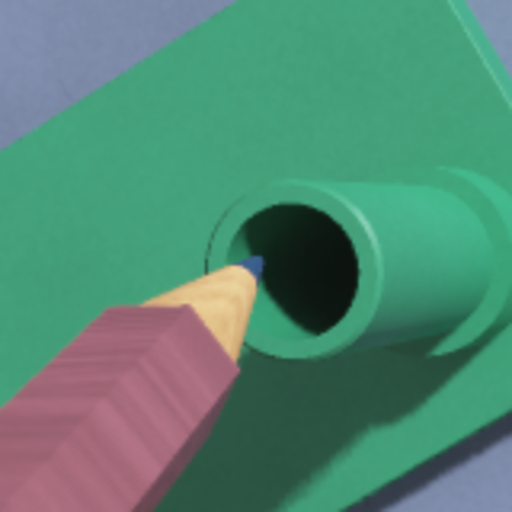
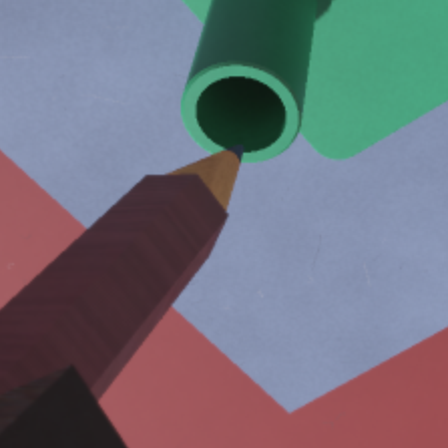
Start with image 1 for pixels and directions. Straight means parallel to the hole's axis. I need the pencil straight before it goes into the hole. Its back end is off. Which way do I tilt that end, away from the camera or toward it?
Away from the camera.

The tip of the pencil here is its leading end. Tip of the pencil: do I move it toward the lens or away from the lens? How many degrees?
Toward the lens, 5°

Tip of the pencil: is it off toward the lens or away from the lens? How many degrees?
Away from the lens, 5°

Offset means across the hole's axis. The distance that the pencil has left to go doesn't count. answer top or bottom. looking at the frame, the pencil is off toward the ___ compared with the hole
top

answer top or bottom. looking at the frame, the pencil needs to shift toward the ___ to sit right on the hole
bottom

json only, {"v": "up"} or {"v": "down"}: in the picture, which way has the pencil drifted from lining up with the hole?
{"v": "up"}

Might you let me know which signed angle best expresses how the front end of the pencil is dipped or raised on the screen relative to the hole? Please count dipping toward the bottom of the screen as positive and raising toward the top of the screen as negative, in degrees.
-16°

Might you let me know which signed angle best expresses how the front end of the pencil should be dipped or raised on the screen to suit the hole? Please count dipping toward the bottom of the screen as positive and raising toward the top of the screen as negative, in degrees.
+16°

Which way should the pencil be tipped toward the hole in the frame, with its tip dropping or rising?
dropping
